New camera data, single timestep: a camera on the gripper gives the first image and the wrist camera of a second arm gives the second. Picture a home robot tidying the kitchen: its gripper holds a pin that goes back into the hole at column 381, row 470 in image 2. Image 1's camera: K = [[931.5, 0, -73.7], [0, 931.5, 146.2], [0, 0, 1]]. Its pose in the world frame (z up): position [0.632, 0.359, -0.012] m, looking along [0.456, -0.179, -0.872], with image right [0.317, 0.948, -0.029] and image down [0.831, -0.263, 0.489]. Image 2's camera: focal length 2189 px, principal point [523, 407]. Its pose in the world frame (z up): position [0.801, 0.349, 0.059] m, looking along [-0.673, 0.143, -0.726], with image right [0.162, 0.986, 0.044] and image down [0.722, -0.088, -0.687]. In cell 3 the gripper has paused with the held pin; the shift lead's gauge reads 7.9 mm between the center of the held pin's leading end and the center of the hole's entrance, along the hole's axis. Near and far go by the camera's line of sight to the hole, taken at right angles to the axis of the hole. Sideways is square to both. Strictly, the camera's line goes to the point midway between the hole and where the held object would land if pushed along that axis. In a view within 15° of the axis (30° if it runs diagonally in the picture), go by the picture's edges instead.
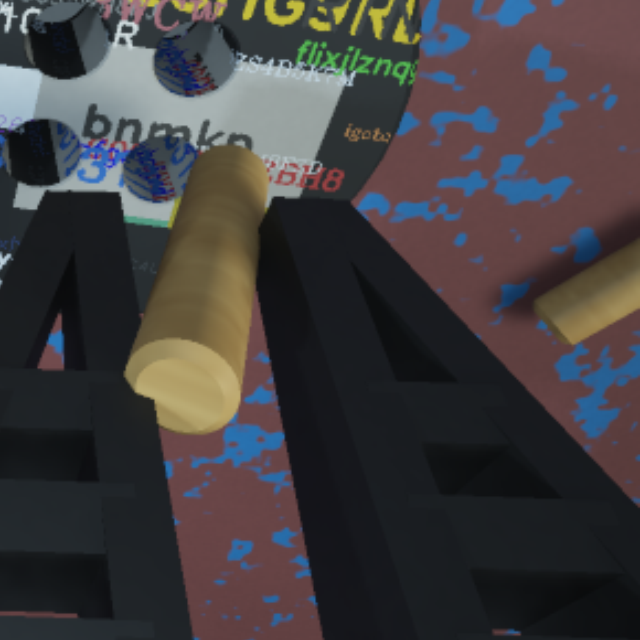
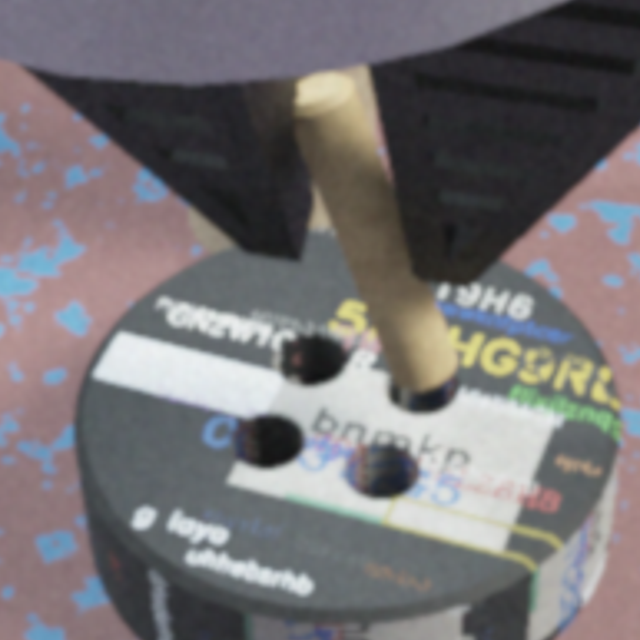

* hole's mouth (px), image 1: [161, 171]
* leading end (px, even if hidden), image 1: [229, 175]
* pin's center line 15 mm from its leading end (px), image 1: [208, 269]
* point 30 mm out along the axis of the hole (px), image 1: [261, 438]
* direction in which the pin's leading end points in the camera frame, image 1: [0.37, -0.36, 0.86]
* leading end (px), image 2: [427, 375]
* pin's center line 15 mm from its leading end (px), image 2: [371, 230]
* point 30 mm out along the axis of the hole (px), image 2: [380, 205]
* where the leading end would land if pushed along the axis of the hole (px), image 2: [426, 438]
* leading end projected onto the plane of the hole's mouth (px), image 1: [205, 126]
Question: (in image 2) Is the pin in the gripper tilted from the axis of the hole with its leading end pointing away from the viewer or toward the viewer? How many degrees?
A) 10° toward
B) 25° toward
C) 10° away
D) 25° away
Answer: A
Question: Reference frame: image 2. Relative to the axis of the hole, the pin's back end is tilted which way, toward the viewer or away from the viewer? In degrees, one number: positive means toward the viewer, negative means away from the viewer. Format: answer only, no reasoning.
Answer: -10
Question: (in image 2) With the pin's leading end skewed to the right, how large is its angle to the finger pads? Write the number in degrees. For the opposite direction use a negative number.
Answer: +20
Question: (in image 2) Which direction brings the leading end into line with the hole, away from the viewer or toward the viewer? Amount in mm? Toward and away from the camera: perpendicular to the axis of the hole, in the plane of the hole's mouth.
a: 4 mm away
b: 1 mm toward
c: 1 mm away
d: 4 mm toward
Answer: d
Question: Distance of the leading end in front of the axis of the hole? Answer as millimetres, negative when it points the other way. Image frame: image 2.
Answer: -4
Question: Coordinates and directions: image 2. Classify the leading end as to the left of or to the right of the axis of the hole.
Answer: right
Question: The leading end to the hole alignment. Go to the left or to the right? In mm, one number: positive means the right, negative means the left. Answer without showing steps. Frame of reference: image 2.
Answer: -4
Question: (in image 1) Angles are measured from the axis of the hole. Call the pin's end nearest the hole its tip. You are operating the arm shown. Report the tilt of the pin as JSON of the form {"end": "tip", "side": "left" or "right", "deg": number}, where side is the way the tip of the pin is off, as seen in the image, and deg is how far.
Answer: {"end": "tip", "side": "right", "deg": 15}
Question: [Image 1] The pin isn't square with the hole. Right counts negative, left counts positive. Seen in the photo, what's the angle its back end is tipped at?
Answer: 15°
